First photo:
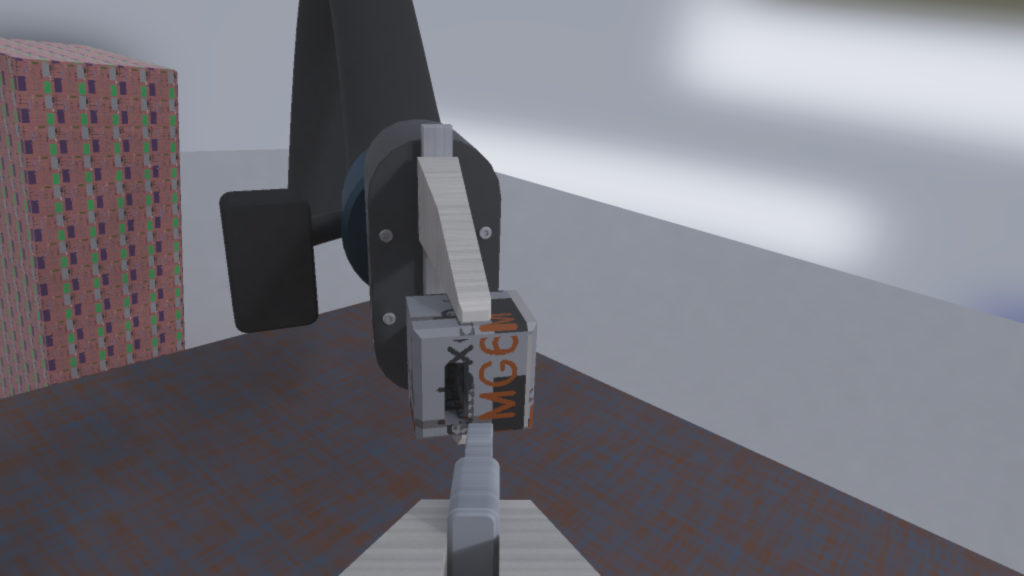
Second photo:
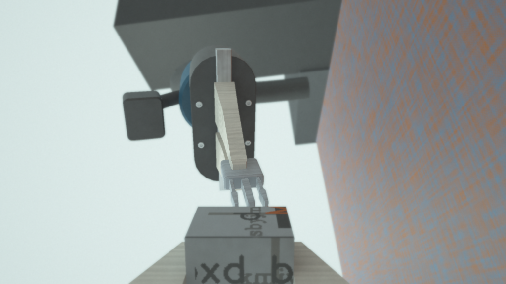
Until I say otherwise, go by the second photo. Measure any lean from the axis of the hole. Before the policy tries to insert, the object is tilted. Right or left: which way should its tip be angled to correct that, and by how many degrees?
Left, 10 degrees

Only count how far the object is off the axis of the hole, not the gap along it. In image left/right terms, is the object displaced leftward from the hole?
No

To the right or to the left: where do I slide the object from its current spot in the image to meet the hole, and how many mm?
To the left, 1.5 mm

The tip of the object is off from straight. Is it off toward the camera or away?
away

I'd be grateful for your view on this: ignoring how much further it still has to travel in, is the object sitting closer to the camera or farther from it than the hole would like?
farther

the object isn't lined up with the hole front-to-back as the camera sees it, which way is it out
back, away from the camera

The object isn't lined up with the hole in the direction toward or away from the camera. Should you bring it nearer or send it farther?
Nearer
